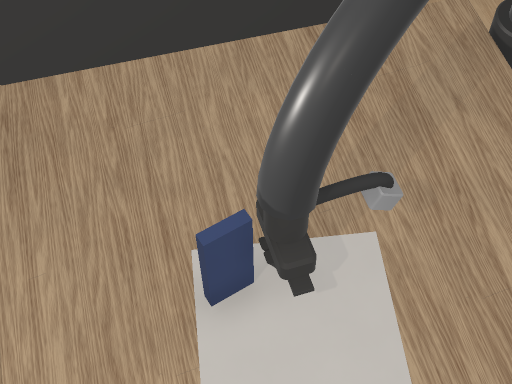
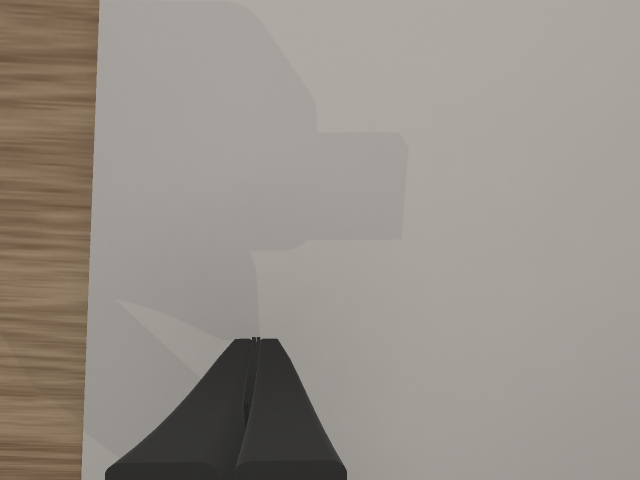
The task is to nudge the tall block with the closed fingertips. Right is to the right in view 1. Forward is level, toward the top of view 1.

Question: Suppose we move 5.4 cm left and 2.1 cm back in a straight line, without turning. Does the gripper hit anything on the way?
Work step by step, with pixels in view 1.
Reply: Path of the gripper's tip: (284, 268) to (231, 286)
Height above the table: 1.1 cm to 1.1 cm
After 1.0 cm, a finger hits the tall block at (252, 252).
Answer: Yes.
